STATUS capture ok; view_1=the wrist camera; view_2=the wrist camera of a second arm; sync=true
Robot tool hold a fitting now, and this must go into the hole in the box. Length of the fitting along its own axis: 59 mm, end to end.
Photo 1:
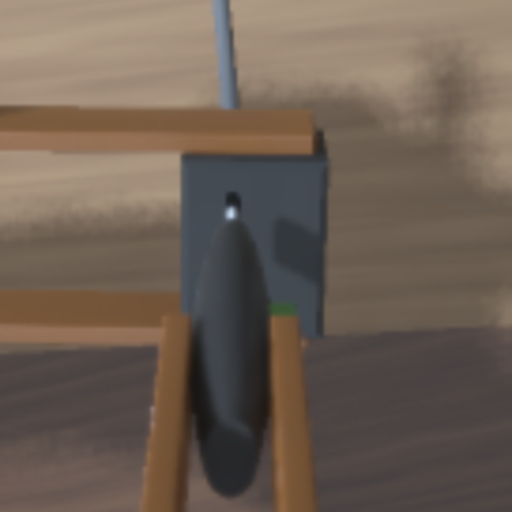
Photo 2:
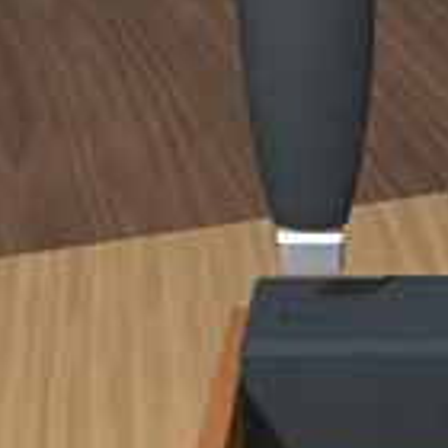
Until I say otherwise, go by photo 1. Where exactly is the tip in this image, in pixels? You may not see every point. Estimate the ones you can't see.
[232, 232]
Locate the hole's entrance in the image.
[232, 216]
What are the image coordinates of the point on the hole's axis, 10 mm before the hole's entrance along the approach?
[232, 243]
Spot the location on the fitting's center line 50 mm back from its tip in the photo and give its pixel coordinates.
[230, 411]
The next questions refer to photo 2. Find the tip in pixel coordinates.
[311, 270]
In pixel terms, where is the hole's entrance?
[312, 317]
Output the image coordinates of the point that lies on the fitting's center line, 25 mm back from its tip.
[307, 55]
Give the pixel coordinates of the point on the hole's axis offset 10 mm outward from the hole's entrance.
[311, 237]
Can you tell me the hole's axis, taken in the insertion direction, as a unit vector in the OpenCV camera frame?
[0.01, 0.94, 0.35]
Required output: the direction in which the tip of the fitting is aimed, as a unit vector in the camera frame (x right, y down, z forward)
[0.01, 0.94, 0.35]
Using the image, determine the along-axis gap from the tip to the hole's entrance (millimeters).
5.9 mm
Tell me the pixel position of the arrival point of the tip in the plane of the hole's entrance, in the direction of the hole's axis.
[312, 317]
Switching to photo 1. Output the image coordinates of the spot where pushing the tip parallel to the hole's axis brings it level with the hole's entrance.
[232, 216]
